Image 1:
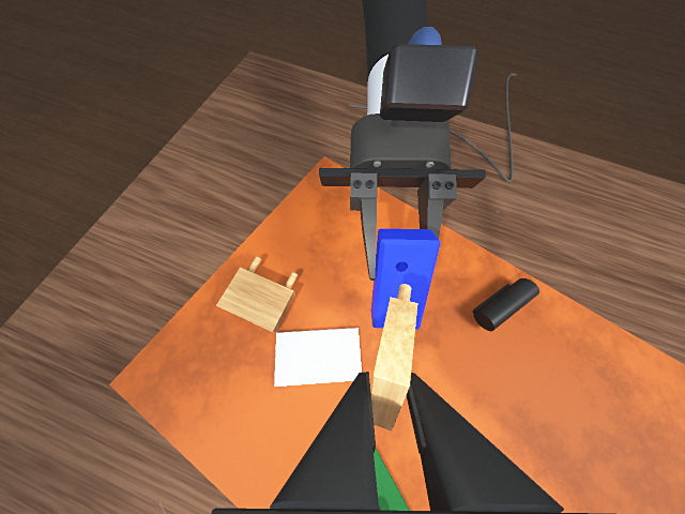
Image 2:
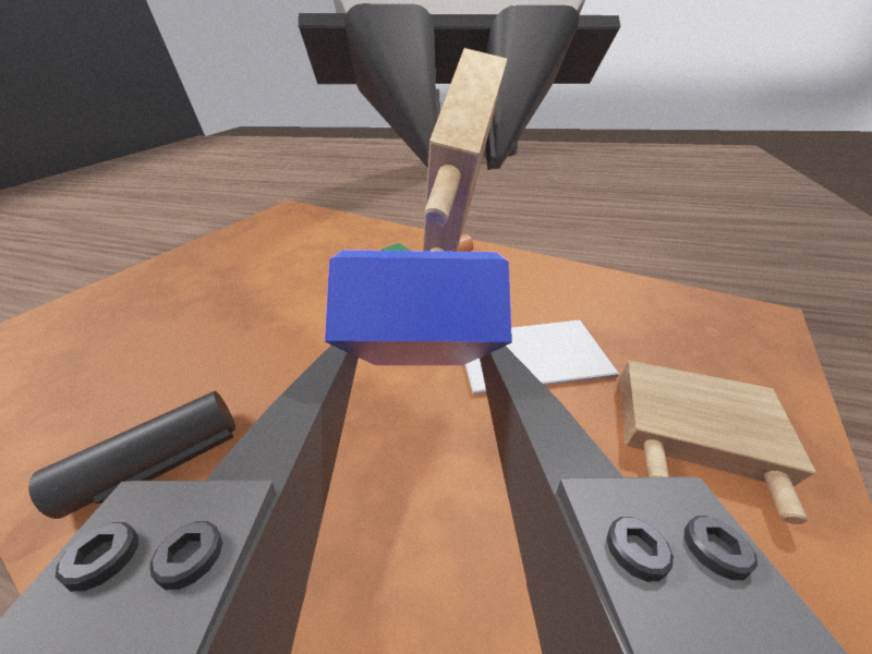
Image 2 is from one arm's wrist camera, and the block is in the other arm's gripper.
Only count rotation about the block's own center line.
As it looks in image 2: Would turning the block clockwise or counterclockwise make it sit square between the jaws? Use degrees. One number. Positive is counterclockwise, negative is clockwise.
1.8

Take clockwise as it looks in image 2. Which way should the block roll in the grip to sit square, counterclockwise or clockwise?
Counterclockwise

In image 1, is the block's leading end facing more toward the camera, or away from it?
Away
